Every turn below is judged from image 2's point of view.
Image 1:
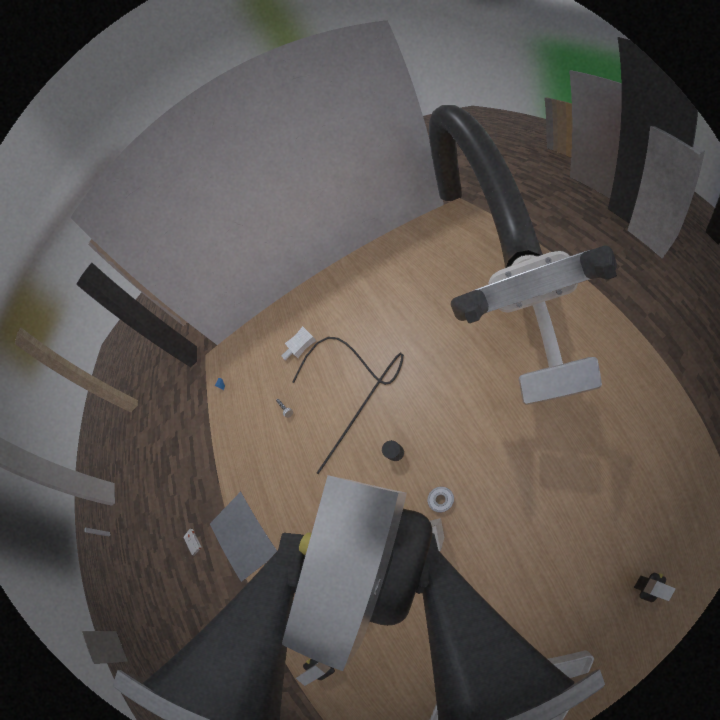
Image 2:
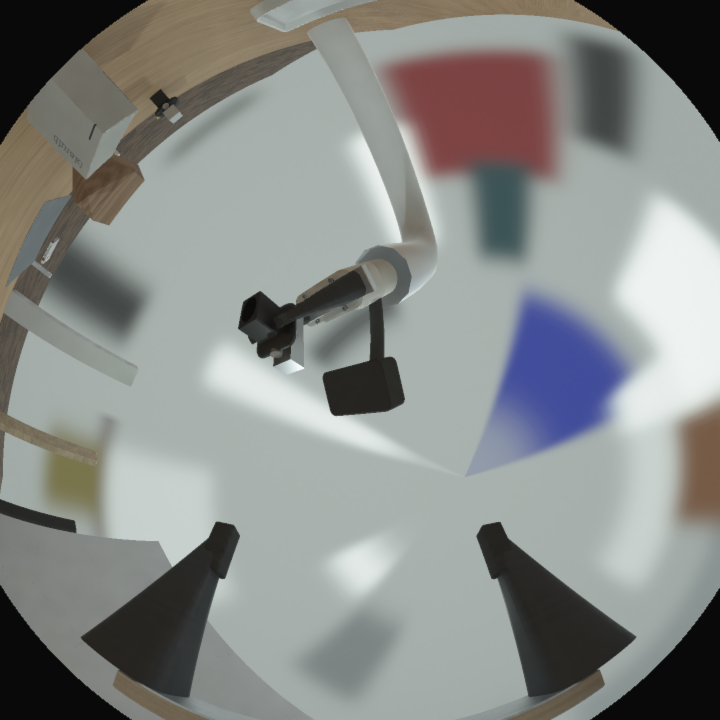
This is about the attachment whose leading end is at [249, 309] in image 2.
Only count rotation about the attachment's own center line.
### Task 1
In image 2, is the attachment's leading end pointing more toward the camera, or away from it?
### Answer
toward

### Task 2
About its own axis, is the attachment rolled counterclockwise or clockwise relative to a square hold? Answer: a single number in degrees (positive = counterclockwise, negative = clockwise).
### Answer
15
